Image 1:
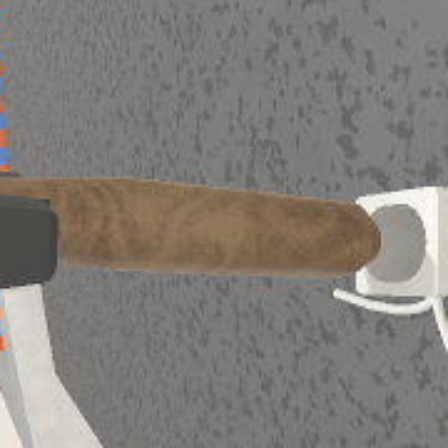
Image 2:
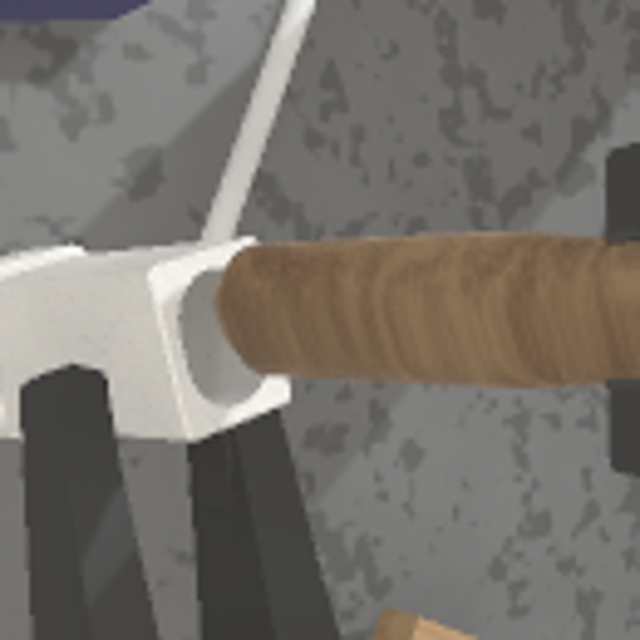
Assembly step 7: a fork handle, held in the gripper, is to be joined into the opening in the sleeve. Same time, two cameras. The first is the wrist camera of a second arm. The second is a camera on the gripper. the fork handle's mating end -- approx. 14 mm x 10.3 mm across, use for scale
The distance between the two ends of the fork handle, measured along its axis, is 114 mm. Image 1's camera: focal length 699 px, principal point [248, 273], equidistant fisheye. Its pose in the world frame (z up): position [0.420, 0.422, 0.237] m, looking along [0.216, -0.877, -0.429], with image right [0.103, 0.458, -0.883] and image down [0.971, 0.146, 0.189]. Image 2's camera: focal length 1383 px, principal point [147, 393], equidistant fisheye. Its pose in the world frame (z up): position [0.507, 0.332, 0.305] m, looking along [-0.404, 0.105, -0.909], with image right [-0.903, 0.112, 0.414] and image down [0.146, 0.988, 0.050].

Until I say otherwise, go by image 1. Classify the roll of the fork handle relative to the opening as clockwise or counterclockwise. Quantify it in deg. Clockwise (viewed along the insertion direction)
11° counterclockwise
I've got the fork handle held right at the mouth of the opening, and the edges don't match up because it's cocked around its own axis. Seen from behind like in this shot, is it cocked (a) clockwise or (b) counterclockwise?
b
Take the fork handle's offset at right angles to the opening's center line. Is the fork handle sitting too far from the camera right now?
Yes
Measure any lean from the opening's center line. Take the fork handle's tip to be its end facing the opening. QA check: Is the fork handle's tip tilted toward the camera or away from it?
The tip is tilted 2° away from the camera.
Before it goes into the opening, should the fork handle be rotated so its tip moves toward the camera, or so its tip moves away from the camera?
It should be rotated so its tip moves toward the camera.
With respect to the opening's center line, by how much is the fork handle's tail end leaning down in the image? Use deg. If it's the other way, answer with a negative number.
-2
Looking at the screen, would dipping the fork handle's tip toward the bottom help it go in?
No
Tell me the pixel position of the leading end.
[363, 243]
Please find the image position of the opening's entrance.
[392, 243]
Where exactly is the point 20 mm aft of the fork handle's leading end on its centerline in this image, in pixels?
[245, 234]
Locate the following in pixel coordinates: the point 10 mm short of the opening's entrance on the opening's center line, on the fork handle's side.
[336, 241]
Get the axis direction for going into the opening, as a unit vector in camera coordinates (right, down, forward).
[0.89, 0.00, 0.46]
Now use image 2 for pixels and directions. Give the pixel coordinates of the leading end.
[238, 310]
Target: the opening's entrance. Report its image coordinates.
[225, 337]
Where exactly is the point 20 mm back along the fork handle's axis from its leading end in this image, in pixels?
[380, 310]
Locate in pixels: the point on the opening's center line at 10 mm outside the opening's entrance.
[286, 336]
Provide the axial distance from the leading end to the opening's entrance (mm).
3.2
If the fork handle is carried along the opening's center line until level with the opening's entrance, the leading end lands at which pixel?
[219, 311]
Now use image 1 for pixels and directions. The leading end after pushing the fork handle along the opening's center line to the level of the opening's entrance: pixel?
[380, 244]
